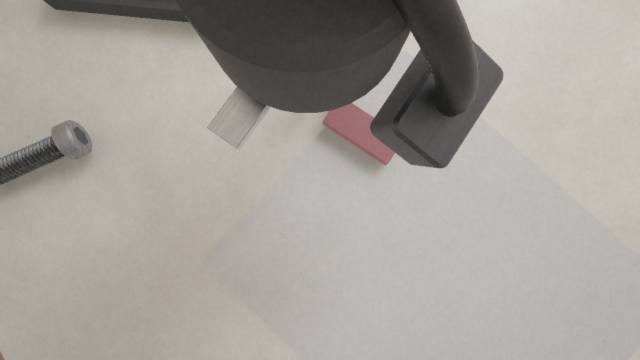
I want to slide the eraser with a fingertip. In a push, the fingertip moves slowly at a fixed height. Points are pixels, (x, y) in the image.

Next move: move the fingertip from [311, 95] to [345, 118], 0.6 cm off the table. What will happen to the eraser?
It slides along with almost no turn.
